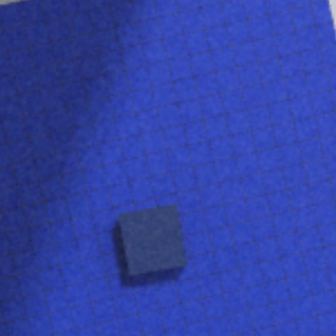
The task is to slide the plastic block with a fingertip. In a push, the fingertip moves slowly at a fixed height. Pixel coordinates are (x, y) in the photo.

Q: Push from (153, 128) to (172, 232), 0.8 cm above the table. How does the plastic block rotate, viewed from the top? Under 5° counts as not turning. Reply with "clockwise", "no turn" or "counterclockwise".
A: clockwise
